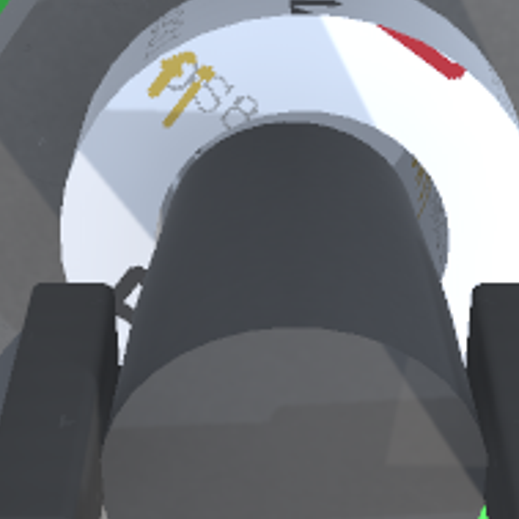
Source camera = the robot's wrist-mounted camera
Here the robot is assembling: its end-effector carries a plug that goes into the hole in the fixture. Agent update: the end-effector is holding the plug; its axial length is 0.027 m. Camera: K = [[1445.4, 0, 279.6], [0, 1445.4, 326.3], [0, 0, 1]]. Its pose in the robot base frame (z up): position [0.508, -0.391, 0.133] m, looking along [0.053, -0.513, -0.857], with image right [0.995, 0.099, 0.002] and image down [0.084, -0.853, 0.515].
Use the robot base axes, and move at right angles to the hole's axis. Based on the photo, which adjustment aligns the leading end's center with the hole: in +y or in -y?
-y
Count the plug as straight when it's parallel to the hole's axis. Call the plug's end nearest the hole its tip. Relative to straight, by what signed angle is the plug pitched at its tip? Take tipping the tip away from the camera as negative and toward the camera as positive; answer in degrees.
+4°
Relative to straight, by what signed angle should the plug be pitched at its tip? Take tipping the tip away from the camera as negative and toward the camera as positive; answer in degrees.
-4°
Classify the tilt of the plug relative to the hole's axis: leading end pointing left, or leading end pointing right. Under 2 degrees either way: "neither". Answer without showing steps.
neither
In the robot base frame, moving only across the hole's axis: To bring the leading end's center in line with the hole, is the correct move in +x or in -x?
+x
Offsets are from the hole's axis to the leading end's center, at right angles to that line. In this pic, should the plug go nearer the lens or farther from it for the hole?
Farther
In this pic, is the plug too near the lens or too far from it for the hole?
Too near
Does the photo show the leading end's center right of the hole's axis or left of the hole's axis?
Left
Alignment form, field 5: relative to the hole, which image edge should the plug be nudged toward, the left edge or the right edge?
Right edge
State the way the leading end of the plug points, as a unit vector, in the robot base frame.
[0.00, 0.07, -1.00]
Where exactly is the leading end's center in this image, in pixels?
[290, 232]
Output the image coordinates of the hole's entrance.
[302, 248]
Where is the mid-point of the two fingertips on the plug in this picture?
[292, 333]
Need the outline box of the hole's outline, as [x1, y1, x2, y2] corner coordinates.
[155, 111, 448, 371]
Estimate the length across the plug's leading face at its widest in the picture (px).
247
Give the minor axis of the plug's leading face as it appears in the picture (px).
211
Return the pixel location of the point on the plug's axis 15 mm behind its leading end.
[292, 359]
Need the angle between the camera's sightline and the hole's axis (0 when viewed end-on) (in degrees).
28
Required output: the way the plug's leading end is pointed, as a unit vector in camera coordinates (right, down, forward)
[0.00, -0.57, 0.82]
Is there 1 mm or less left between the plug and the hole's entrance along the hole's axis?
Yes
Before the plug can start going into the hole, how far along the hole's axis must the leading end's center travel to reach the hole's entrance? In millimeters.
0.8 mm
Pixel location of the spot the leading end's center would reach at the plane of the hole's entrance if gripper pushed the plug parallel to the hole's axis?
[290, 227]
